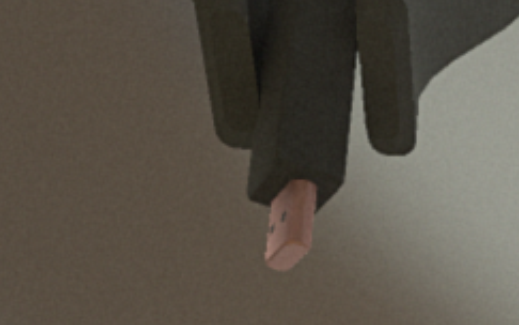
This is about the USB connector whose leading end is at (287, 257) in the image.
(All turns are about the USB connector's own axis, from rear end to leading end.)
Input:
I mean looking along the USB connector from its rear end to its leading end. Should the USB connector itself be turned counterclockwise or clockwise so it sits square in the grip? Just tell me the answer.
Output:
clockwise

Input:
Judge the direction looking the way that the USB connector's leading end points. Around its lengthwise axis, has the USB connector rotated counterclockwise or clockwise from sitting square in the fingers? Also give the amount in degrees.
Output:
counterclockwise, 26°

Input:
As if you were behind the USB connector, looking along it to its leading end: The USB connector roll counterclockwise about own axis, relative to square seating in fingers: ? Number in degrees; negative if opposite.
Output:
26
